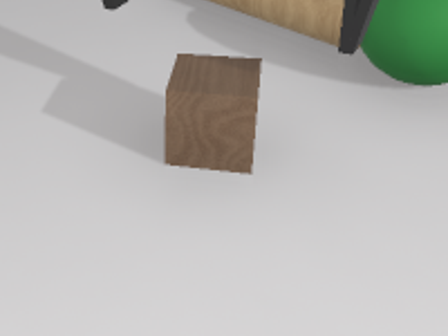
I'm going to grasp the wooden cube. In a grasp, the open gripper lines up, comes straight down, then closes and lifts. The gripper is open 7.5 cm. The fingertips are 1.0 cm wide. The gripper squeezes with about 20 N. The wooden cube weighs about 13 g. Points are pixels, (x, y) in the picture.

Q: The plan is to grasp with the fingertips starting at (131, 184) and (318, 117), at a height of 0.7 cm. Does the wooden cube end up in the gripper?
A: No
